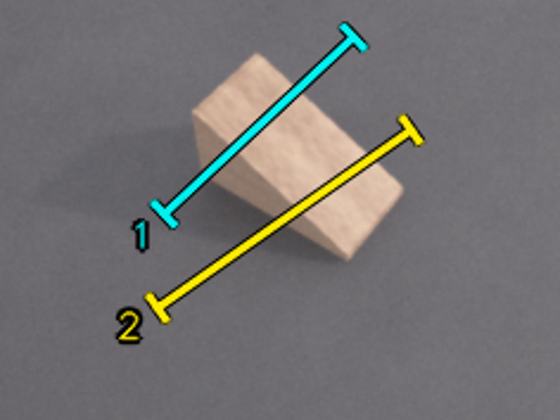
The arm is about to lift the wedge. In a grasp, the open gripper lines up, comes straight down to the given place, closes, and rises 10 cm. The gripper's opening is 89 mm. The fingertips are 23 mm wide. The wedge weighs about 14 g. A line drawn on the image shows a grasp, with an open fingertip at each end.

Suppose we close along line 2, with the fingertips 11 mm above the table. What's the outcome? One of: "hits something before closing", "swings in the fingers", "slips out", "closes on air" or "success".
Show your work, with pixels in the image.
Open fingertips: (157, 308) and (411, 130)
Way in: clear.
The fingers overlap it by 6 mm from their tips.
Width at the pads: 27 mm
Once gripped, the pads press on it head-on.
Weight: about 14 g
Center of mass: (281, 152), 13 mm horizontally from the middle of where it's gripped
The pads can hold that.
Answer: success
